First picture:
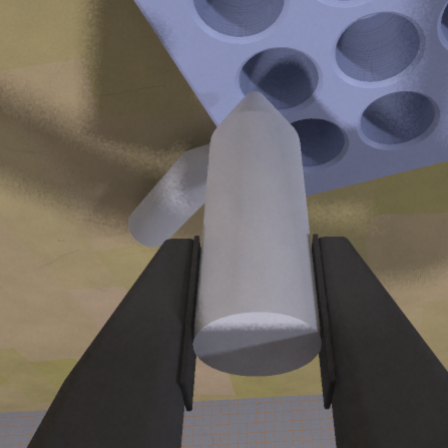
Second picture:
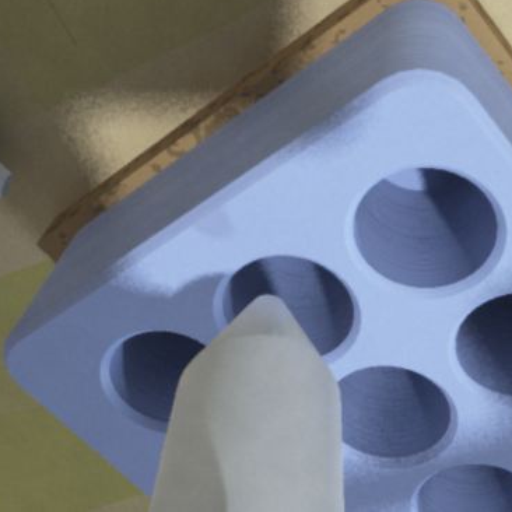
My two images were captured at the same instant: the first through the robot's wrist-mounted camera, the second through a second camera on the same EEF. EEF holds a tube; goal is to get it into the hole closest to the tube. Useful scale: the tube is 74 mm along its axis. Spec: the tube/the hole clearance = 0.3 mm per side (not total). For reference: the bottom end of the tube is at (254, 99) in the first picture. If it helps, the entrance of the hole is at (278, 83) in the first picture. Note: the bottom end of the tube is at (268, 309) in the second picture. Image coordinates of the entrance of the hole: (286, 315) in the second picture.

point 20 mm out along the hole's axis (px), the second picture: (268, 401)
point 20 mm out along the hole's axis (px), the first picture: (281, 132)
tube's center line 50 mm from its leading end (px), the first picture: (256, 239)
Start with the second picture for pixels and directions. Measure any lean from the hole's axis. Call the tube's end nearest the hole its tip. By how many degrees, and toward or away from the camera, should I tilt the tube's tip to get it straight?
3 degrees, toward the camera.
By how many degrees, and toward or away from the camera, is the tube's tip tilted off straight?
3 degrees, away from the camera.
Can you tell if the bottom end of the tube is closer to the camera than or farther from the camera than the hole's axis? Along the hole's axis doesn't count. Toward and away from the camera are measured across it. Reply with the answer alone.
closer
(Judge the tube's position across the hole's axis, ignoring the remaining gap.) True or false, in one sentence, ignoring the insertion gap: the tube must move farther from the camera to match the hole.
True, it must move farther from the camera.
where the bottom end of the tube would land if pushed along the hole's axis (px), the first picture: (254, 83)
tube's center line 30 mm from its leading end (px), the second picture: (253, 456)
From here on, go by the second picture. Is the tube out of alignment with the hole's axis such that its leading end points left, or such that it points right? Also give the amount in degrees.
left, 5°
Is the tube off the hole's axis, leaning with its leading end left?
yes
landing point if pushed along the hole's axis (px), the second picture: (274, 282)
